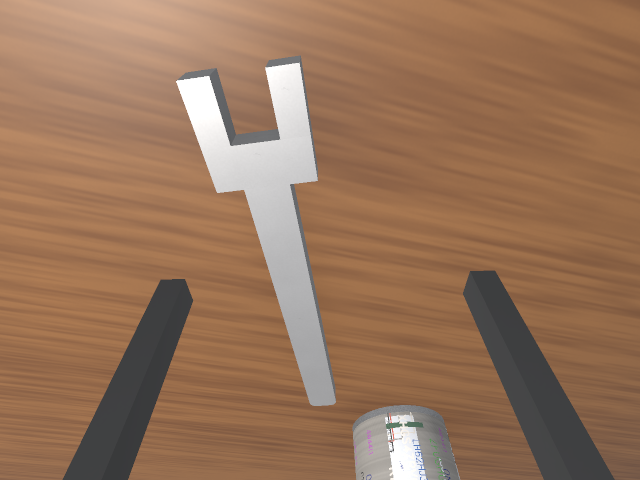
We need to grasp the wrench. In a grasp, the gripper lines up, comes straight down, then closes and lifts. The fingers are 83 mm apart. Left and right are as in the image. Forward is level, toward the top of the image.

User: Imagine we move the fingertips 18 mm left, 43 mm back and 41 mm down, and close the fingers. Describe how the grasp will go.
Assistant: The fingers miss it, and close on air.

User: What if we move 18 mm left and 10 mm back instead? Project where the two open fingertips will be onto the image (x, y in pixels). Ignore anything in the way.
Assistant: (141, 308) and (400, 301)

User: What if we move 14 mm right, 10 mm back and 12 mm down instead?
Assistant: (247, 282) and (486, 275)
